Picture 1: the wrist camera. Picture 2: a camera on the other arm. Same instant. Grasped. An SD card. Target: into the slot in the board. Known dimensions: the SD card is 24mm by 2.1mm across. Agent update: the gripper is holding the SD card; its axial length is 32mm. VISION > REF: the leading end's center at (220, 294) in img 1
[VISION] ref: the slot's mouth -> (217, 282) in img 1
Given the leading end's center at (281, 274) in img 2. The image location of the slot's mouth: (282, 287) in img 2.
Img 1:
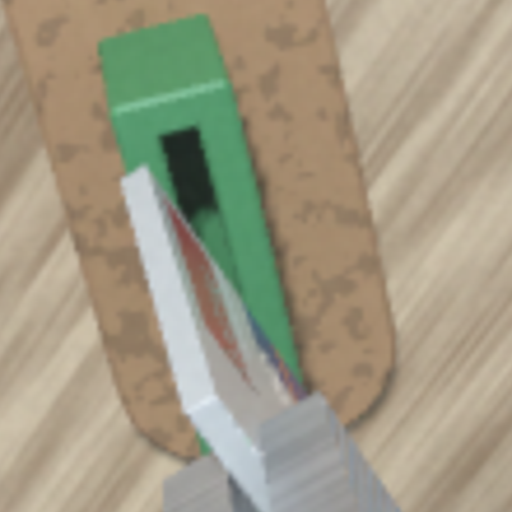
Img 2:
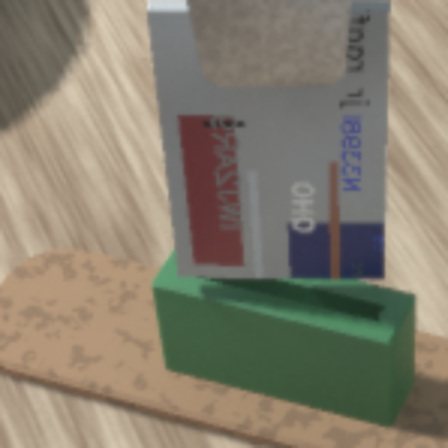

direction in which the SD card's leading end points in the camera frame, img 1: [-0.04, -0.52, 0.86]
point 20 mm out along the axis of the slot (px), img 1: (252, 426)
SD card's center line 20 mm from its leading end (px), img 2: (273, 116)
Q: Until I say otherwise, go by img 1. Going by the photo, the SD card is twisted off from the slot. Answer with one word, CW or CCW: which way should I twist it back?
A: CW
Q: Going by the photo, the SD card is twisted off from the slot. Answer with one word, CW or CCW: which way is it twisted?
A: CCW
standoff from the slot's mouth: 1.9 mm
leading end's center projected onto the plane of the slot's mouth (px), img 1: (217, 282)
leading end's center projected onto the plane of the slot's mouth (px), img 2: (282, 287)
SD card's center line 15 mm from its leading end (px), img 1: (255, 399)
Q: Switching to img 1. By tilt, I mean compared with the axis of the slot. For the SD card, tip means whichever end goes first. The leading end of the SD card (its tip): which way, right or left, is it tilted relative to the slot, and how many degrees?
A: Left, 2°
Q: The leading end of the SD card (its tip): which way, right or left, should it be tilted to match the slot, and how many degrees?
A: Right, 2°
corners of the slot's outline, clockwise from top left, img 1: (159, 138), (198, 128), (269, 415), (234, 423)
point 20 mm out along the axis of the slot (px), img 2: (271, 137)
